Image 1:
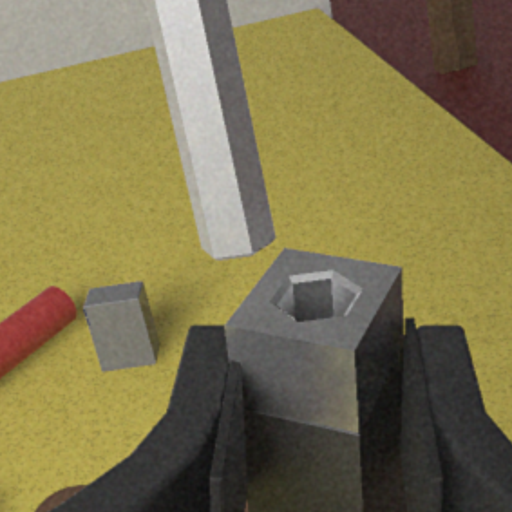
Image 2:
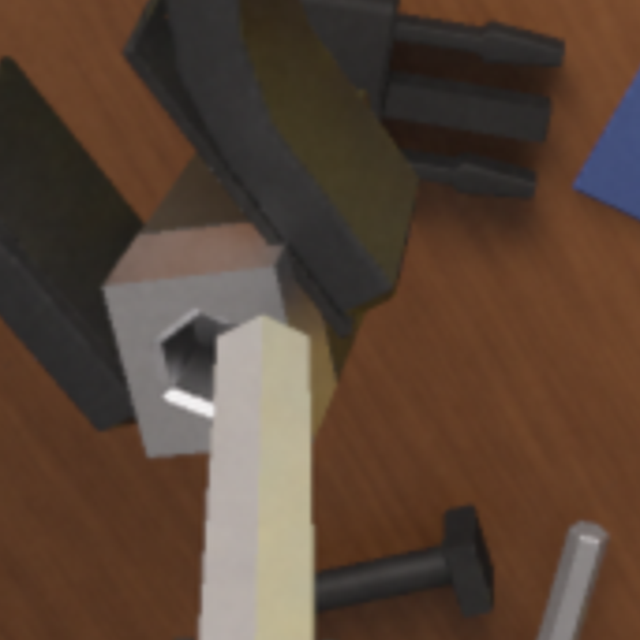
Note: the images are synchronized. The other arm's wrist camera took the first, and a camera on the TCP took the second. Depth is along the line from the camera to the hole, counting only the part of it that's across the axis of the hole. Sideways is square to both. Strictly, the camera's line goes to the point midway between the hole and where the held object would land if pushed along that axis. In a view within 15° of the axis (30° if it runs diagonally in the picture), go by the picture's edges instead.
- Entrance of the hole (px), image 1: (316,295)
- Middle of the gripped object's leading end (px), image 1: (239,247)
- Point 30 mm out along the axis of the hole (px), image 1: (295,11)
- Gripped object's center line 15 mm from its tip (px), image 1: (207,100)
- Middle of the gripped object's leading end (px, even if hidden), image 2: (263,356)
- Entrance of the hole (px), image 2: (208,364)
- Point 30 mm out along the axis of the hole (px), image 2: (99,569)
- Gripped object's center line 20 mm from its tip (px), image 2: (260,516)
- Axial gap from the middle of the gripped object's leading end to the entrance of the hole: 6.5 mm
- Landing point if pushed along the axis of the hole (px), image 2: (281,319)
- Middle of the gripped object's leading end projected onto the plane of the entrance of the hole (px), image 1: (245,301)

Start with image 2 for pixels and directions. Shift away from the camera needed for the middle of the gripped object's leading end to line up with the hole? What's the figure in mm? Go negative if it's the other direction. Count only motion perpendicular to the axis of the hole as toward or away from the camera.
6.3

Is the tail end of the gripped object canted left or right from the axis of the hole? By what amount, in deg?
Right, 12°

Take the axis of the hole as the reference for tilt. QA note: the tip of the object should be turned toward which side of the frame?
Right

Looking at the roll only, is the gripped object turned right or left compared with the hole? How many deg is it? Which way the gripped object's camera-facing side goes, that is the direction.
Right, 12°

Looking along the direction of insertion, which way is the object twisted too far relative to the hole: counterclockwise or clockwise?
clockwise
